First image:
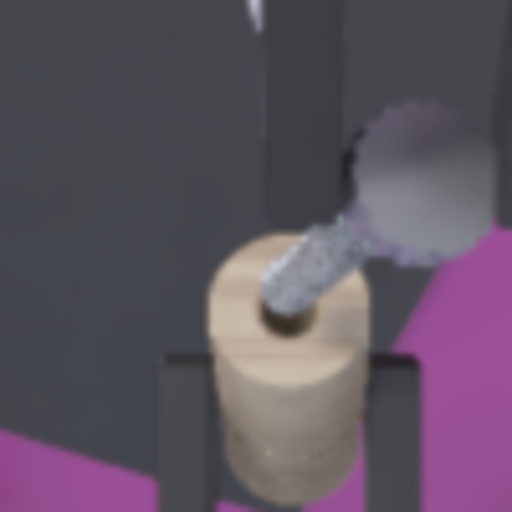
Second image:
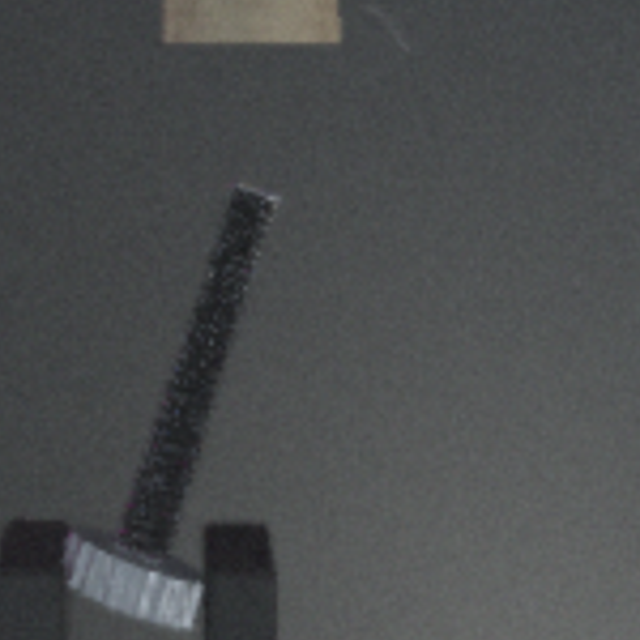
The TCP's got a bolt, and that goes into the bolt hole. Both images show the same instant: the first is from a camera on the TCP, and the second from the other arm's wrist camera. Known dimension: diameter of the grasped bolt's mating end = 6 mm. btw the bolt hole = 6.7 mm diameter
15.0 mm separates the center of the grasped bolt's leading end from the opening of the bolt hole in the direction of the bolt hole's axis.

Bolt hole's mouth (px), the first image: (289, 309)
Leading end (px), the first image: (285, 287)
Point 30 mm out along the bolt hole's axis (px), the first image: (285, 199)
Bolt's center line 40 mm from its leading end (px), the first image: (425, 179)
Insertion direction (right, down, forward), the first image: [0.00, 0.46, 0.89]
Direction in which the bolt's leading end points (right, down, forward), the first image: [-0.32, 0.32, 0.89]
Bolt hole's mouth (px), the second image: (251, 43)
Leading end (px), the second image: (256, 189)
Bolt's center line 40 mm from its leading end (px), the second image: (129, 587)
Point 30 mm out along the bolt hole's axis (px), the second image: (253, 333)
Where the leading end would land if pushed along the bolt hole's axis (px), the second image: (254, 42)
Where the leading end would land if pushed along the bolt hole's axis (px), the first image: (287, 337)

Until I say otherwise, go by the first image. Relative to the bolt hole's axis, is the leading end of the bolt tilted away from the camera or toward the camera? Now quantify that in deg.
Away, 8 degrees

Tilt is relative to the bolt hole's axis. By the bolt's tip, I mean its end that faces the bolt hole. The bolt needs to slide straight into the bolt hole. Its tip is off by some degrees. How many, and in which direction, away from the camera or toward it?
8 degrees, away from the camera.

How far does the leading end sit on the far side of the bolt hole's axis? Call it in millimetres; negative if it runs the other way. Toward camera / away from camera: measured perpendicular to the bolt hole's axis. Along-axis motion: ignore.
-4

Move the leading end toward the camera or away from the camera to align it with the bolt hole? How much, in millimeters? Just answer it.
Away, 4 mm
